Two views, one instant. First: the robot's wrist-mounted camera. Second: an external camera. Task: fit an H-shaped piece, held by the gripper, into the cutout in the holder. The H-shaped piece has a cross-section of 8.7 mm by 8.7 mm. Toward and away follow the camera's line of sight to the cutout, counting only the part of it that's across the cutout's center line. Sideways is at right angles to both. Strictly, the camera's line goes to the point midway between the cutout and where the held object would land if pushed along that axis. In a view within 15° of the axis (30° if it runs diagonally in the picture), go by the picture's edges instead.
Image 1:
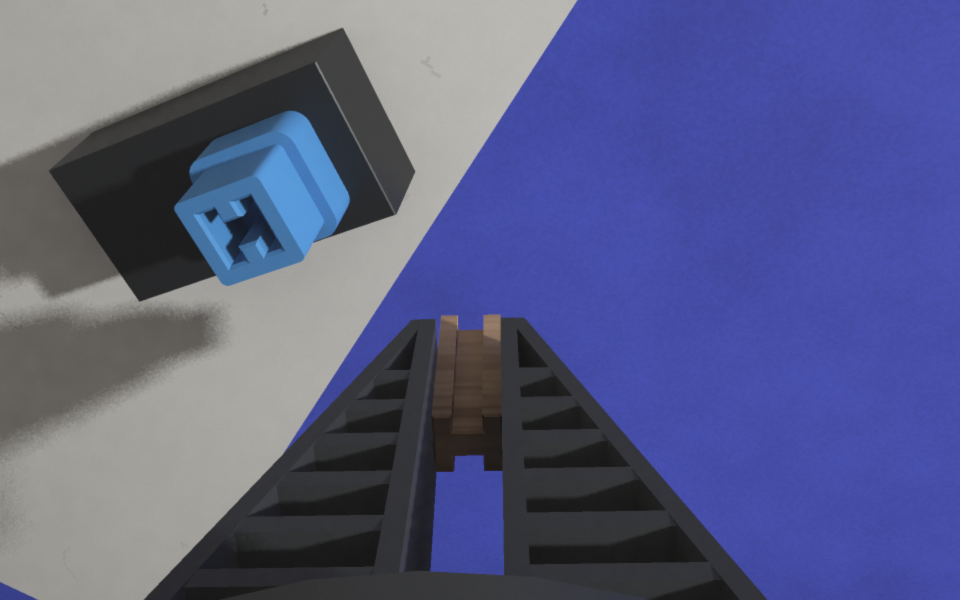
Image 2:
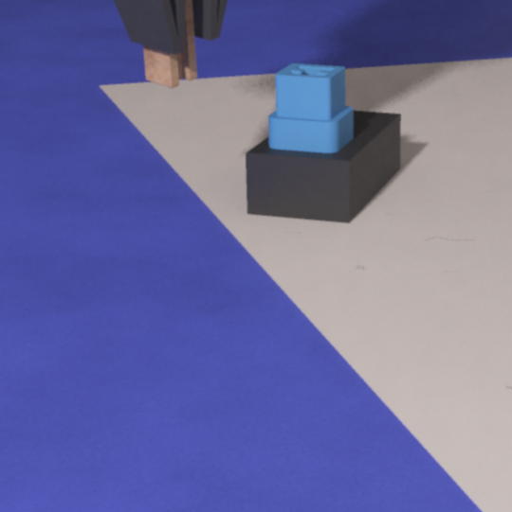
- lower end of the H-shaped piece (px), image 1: (471, 340)
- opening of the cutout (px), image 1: (239, 233)
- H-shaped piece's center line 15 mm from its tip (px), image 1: (469, 394)
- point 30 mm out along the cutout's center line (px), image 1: (155, 352)
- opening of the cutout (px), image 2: (310, 70)
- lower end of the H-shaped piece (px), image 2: (171, 79)
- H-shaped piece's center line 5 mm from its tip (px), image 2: (170, 60)
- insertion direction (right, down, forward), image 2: [-0.02, 0.94, 0.35]
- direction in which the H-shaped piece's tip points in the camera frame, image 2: [-0.03, 0.87, 0.49]
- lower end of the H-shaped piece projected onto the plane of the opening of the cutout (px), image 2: (172, 83)
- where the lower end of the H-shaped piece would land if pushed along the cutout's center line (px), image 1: (472, 335)

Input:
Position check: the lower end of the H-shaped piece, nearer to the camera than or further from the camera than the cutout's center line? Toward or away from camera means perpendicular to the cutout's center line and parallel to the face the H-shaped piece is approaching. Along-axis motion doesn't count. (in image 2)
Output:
nearer

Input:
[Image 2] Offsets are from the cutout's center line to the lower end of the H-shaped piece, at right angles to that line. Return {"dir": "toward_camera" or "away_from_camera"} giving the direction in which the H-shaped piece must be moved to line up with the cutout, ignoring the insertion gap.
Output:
{"dir": "away_from_camera"}

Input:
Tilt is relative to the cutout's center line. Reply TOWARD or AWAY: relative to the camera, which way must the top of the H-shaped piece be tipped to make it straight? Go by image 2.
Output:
AWAY

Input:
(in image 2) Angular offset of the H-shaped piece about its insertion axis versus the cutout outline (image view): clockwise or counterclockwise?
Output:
clockwise

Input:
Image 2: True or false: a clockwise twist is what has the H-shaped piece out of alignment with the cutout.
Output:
True
